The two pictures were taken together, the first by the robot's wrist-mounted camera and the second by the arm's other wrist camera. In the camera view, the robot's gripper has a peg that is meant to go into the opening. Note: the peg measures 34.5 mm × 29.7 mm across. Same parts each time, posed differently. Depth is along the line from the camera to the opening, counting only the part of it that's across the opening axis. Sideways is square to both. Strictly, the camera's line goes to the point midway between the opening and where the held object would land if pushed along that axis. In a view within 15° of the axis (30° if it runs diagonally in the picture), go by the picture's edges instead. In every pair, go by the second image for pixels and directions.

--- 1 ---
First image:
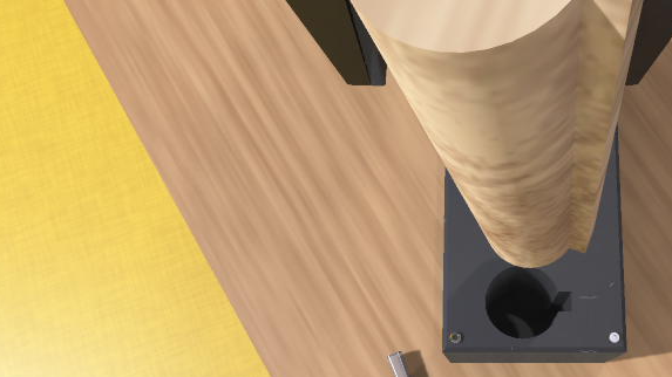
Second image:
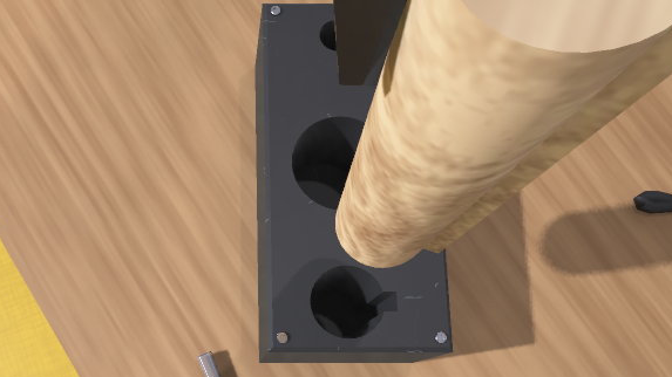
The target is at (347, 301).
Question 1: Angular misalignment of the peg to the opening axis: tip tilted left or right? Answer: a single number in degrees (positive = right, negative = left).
7
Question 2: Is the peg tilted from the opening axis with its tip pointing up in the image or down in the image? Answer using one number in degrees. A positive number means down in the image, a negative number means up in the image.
-4
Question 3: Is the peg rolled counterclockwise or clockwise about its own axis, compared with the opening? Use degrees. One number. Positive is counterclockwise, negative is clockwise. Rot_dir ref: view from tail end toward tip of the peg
-21
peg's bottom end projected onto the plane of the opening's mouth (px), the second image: (346, 263)

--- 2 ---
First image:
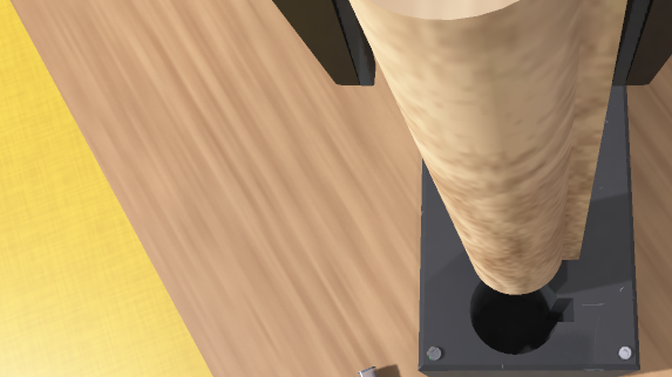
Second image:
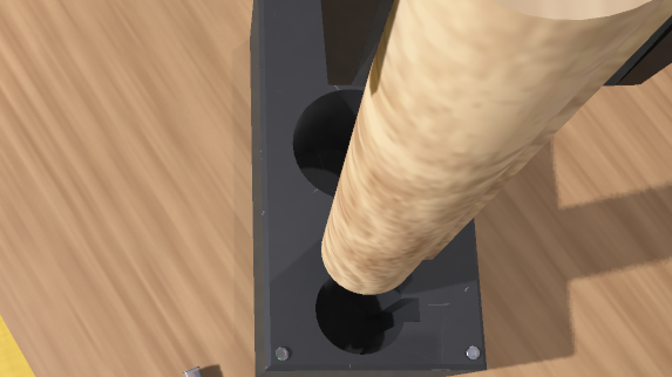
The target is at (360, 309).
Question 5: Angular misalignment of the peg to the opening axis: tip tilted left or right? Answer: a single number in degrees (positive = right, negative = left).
5
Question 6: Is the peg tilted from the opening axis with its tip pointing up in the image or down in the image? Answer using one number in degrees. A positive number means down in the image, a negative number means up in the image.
1
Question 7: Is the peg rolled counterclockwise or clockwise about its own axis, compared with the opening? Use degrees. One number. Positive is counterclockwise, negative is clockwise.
0
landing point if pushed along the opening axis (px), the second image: (359, 259)

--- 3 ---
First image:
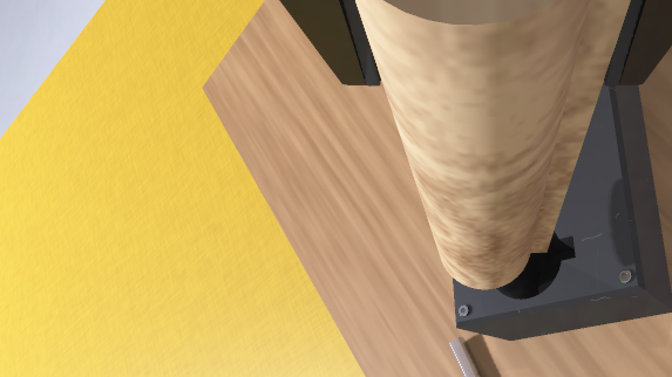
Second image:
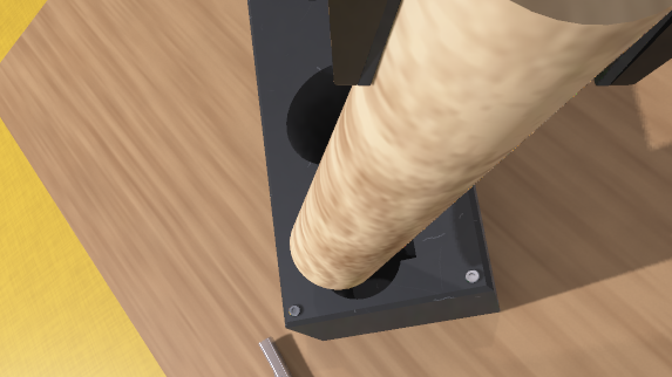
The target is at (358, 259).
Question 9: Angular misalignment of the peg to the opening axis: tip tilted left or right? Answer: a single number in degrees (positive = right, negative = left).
-29
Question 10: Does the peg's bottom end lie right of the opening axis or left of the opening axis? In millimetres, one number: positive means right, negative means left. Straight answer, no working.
0
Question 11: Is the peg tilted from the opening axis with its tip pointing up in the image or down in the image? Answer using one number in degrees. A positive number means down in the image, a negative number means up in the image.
0
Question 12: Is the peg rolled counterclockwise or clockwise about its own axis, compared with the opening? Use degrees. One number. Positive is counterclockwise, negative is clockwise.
-2
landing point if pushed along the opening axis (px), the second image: (360, 265)

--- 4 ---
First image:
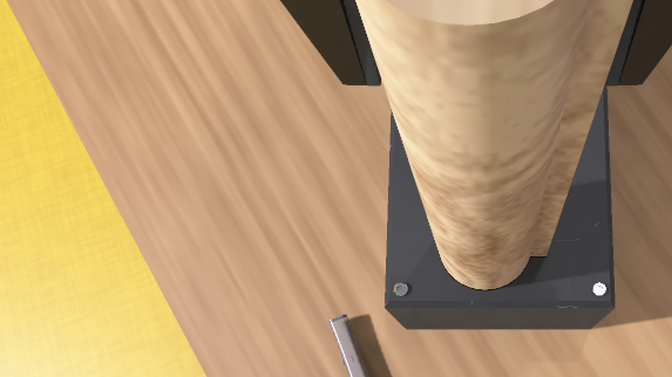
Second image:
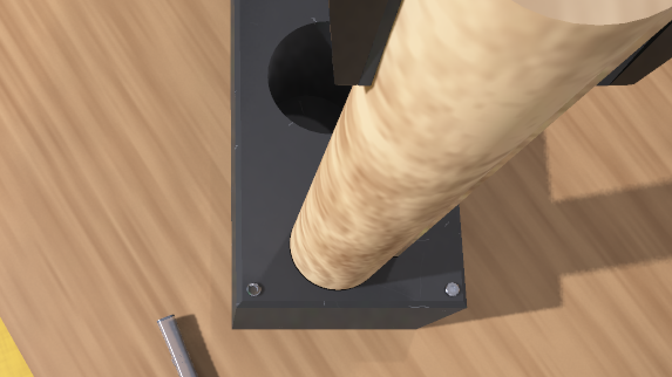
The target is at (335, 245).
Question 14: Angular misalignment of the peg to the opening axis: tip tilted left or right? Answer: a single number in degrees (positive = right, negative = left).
0
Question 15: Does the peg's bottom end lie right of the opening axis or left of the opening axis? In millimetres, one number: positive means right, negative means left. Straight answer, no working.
0
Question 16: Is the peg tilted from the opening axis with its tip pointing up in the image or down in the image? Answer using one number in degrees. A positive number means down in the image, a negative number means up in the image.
0
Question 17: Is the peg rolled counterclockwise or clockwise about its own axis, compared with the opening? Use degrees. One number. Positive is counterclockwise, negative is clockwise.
0
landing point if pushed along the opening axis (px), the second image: (335, 245)

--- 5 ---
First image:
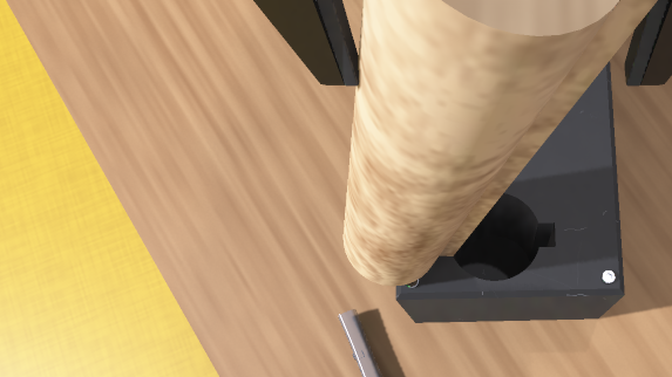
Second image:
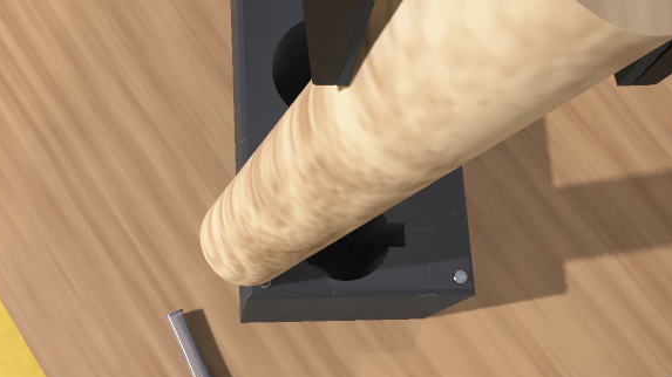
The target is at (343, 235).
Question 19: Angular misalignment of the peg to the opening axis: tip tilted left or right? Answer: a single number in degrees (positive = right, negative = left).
-14
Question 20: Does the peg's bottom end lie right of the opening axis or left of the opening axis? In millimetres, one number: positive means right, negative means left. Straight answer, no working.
-28
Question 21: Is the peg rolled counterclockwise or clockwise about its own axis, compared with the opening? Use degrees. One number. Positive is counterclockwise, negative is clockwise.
-1
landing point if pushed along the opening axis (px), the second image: (244, 245)

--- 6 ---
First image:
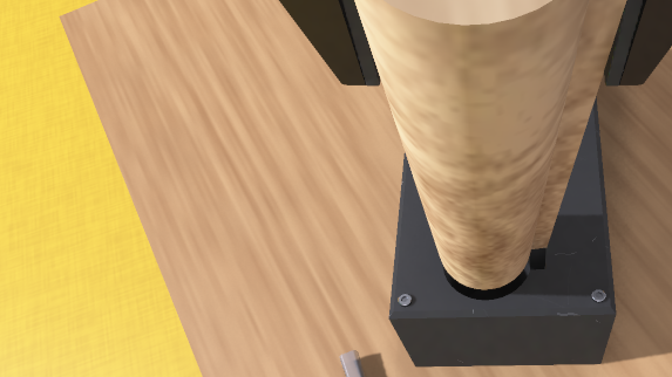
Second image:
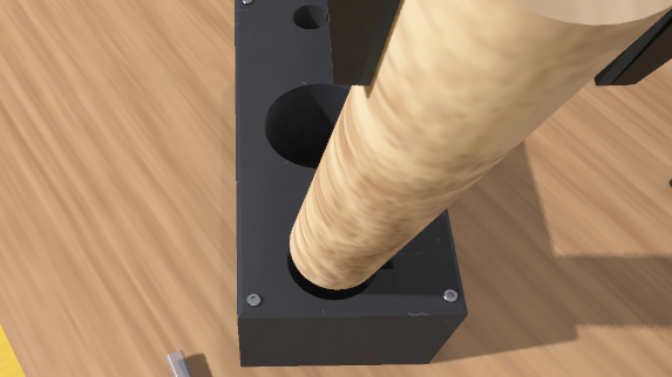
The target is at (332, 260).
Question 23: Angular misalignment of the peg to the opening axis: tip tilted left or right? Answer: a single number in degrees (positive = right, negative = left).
-8
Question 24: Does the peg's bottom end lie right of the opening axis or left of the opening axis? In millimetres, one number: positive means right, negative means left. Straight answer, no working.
0
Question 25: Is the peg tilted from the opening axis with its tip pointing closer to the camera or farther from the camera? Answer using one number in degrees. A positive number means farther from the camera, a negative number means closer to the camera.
13
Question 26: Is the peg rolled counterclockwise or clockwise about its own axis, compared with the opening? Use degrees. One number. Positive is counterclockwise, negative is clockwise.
8
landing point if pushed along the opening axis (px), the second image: (332, 260)
